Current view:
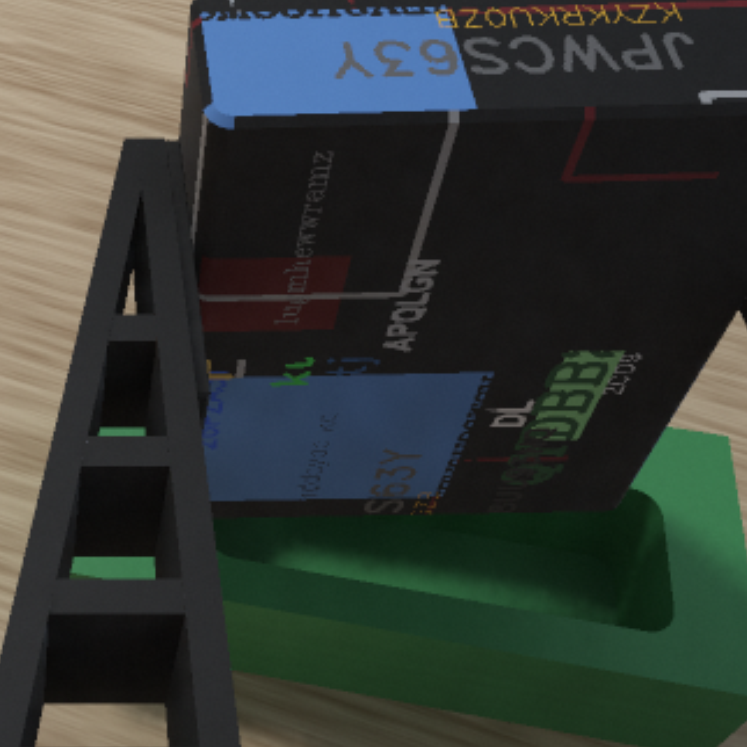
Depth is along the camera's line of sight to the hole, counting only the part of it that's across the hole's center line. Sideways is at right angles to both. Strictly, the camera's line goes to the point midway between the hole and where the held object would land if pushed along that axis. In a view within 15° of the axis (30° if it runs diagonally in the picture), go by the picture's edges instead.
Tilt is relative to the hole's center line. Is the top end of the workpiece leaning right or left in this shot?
Left.
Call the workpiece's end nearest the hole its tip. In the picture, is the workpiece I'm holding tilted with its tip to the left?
No
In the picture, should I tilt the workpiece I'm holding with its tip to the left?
Yes
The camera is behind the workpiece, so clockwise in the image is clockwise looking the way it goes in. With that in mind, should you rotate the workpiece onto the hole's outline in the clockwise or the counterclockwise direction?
Rotate it in the clockwise direction.
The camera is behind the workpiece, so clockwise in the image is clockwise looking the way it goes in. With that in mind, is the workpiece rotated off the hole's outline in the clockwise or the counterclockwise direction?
It's rotated off in the counterclockwise direction.
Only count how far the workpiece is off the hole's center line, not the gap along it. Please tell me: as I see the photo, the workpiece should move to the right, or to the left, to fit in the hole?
To the right
